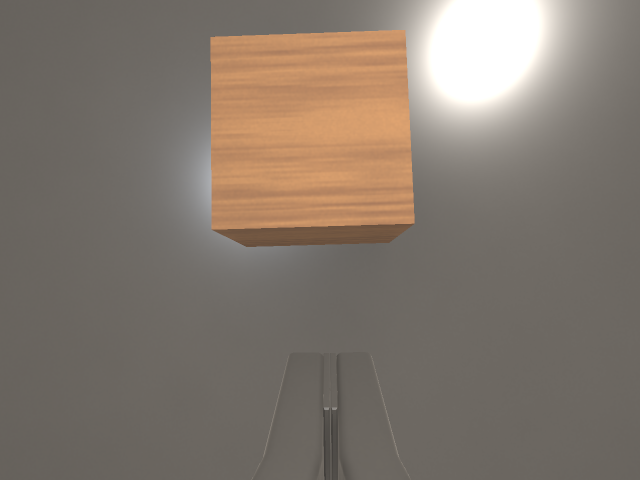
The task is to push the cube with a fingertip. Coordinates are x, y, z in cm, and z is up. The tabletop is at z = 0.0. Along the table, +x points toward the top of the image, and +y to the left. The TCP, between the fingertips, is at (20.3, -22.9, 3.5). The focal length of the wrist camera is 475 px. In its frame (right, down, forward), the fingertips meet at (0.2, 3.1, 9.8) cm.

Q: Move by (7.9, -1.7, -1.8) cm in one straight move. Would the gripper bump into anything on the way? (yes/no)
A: yes

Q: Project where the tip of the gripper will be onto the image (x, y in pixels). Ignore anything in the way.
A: (393, 62)

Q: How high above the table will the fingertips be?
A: 1.8 cm
